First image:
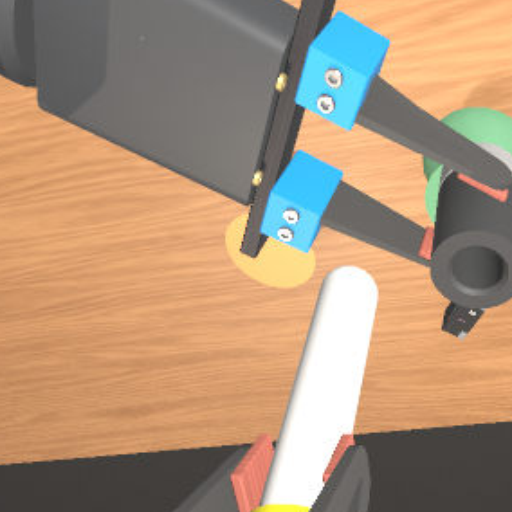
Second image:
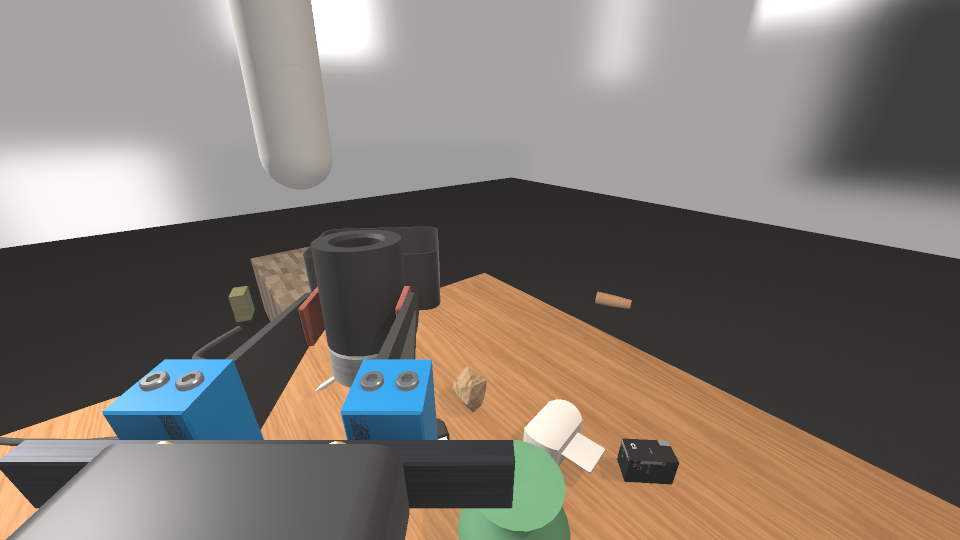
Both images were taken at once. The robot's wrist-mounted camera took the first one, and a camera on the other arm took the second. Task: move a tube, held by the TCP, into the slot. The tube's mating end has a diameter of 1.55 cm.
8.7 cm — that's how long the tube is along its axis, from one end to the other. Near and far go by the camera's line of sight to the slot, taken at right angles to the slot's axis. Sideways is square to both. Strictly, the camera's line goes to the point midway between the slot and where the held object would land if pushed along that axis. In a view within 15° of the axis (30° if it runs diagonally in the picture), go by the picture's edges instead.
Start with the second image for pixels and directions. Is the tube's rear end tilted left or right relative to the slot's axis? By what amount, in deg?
0°
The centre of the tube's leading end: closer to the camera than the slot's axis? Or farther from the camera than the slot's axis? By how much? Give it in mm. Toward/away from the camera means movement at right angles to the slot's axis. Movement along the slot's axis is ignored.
35.4 mm closer
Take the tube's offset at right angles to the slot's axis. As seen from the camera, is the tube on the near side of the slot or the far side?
near
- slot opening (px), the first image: x=478, y=271
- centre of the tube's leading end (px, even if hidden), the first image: x=353, y=276
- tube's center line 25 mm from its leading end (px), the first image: x=338, y=338
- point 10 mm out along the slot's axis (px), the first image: x=477, y=291
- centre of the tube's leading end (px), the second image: x=302, y=188
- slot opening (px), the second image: x=357, y=239
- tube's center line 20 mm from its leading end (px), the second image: x=287, y=98
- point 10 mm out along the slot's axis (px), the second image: x=354, y=212
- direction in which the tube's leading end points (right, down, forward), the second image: [0.00, 0.94, 0.34]
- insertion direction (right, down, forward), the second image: [0.00, 0.94, 0.34]
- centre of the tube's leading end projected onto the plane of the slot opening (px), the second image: x=317, y=276
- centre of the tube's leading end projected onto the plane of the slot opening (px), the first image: x=364, y=229
